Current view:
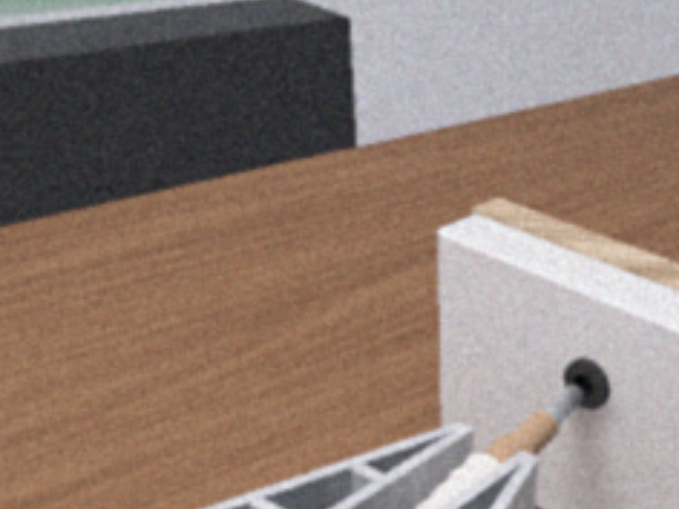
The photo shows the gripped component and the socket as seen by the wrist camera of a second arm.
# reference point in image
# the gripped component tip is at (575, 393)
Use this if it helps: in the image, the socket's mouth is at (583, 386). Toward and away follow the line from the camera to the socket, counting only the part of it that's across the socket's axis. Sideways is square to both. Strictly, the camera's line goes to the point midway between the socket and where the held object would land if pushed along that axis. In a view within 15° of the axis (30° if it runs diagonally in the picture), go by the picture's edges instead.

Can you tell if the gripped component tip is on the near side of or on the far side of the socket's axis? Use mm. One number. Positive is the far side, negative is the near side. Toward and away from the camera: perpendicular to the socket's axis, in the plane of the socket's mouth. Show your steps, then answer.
Tip at (575, 393), socket at (583, 386)
Gap along the axis ≈ 0.6 mm
Pushed straight in, it lands at (576, 392)
Its miss has a component of 8.8 px to the far side
Scale that way ≈ 2.9 px/mm
Offset = 8.8 / 2.9 = 3.0 mm
Answer: 3.0
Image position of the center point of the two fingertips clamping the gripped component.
(496, 473)
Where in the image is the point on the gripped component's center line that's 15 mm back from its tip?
(539, 429)
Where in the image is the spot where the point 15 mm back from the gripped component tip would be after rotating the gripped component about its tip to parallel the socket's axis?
(534, 419)
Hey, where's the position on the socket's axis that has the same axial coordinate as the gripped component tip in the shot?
(581, 387)
